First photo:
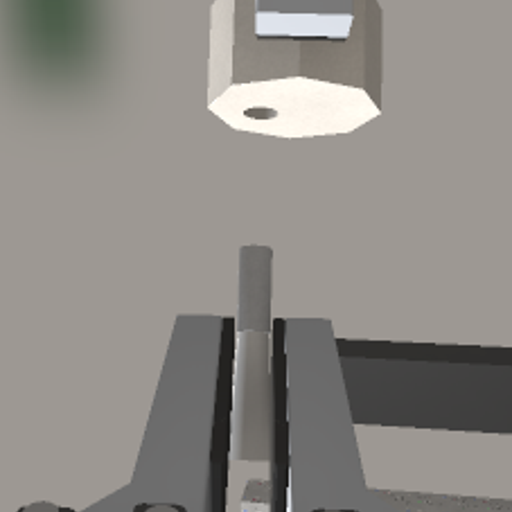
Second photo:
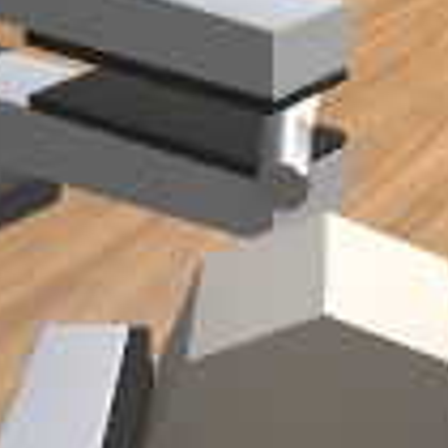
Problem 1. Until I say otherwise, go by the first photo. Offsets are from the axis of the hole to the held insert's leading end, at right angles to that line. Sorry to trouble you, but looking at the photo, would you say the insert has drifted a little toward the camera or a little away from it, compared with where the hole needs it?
toward

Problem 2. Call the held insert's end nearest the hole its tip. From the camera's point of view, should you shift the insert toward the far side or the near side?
The far side
